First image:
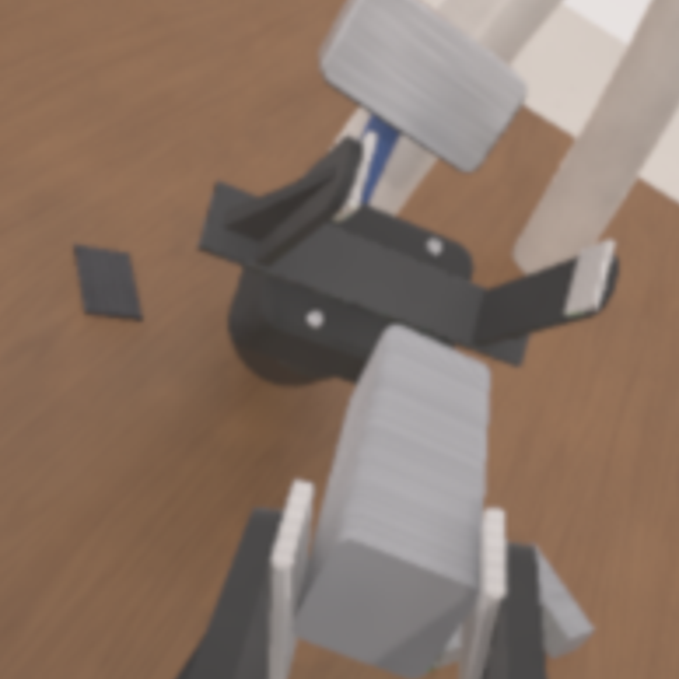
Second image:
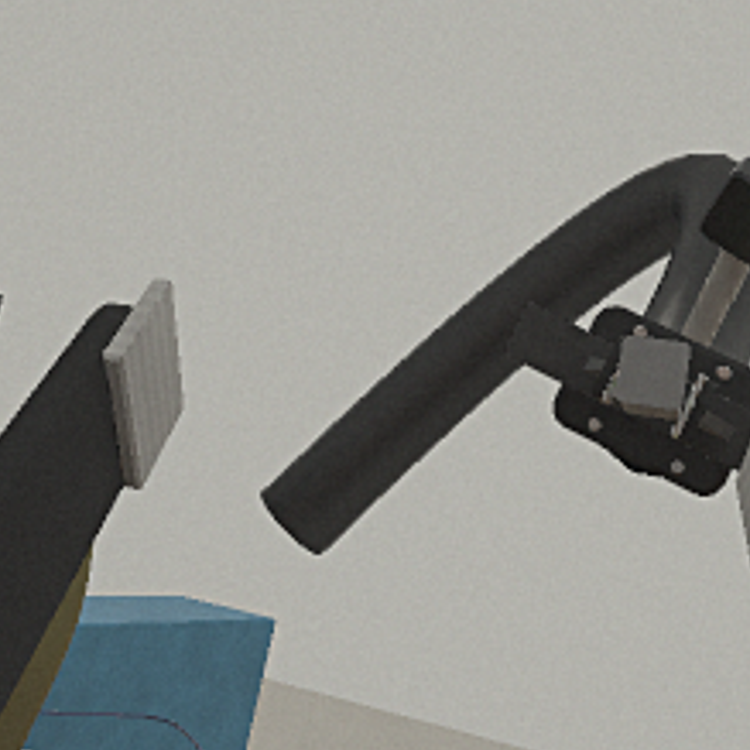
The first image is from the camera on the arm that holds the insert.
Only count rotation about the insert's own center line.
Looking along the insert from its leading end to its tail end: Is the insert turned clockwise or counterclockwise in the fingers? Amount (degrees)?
Counterclockwise, 18°
